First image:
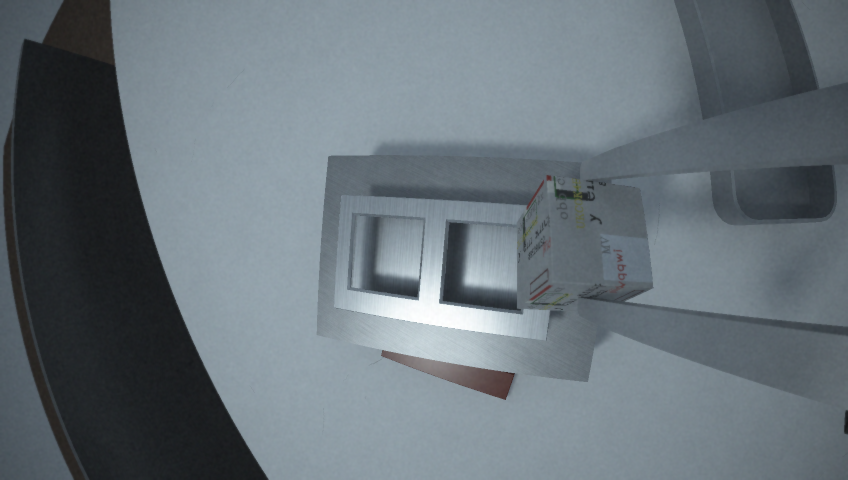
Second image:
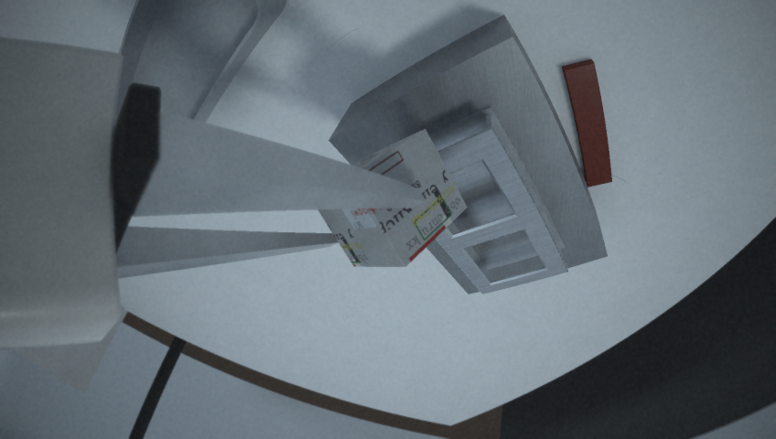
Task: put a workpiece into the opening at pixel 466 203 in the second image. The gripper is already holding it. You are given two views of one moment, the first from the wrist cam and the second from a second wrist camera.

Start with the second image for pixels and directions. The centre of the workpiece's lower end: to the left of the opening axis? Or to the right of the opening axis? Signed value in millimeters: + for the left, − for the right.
+26.4
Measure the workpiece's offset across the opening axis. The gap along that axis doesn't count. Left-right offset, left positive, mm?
26.4 mm
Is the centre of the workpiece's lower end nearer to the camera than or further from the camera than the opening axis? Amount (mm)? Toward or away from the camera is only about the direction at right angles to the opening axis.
27.6 mm nearer
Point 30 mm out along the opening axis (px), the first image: [472, 270]
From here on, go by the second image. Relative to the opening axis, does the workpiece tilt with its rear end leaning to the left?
Yes
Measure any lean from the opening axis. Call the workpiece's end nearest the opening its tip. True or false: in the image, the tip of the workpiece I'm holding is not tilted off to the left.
True
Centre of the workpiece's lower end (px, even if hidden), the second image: [418, 177]
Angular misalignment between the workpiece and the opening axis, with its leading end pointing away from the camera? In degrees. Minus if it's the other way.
+1
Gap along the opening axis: 16.6 mm
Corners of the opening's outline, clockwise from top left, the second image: [414, 190], [481, 162], [514, 215], [452, 236]
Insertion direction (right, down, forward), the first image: [0.33, -0.01, 0.94]
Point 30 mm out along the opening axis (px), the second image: [463, 242]
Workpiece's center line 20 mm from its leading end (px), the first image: [575, 253]
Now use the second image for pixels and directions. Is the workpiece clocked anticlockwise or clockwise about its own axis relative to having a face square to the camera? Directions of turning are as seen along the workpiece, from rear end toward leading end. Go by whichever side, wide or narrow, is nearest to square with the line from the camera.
Clockwise
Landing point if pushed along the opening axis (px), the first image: [558, 265]
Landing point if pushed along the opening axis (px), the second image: [423, 157]
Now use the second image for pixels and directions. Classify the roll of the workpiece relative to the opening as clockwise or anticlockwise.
Anticlockwise
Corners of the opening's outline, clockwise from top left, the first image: [448, 222], [528, 228], [520, 311], [441, 301]
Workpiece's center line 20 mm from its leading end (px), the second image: [392, 197]
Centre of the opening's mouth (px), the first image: [484, 266]
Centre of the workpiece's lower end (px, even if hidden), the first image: [558, 267]
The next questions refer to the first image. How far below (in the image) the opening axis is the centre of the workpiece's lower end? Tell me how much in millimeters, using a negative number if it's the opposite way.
-1.1
